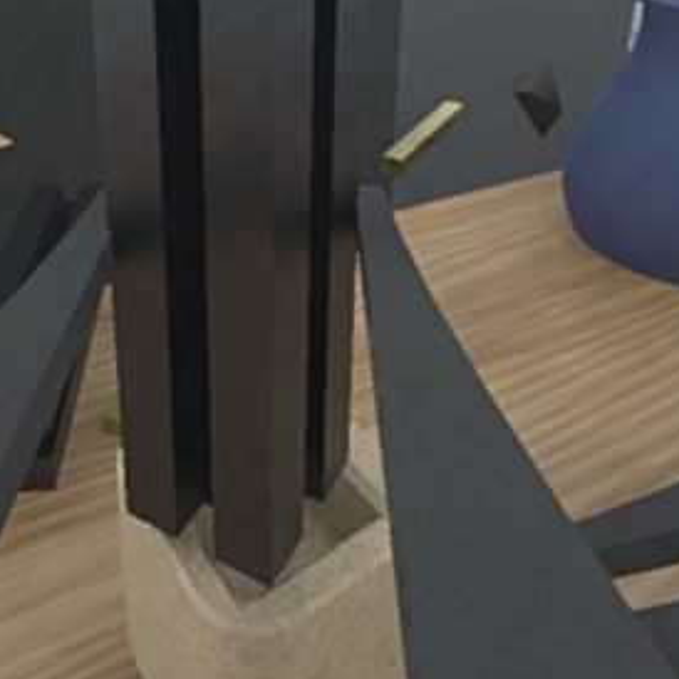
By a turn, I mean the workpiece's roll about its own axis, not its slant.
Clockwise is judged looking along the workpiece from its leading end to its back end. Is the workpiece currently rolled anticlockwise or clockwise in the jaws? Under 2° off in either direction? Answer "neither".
Anticlockwise
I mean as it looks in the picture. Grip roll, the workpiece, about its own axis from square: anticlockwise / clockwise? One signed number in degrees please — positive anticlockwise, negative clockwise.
-28
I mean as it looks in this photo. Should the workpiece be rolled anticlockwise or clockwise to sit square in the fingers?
Anticlockwise
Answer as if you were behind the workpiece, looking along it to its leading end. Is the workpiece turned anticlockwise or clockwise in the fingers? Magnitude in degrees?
28° clockwise
